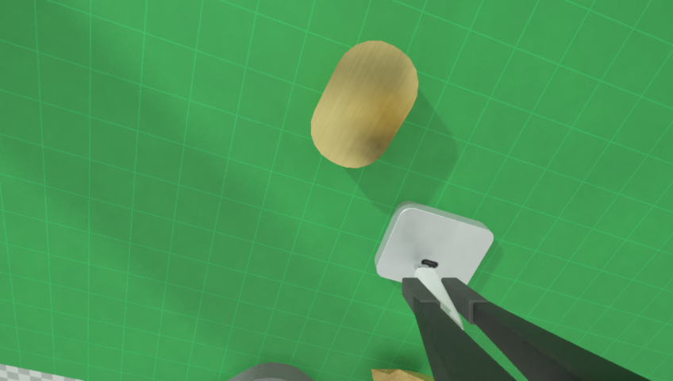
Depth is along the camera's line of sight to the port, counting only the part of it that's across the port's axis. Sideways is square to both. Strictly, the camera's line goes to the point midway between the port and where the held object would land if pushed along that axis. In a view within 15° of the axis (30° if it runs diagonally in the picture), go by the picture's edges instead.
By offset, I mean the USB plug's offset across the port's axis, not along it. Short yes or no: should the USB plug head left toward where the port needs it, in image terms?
No

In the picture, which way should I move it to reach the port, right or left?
right

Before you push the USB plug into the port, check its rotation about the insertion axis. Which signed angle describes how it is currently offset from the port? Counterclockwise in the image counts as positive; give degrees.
+11°

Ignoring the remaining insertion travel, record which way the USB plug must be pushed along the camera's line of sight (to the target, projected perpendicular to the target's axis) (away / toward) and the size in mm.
Away, 2.7 mm

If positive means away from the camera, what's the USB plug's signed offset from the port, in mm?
-2.7 mm
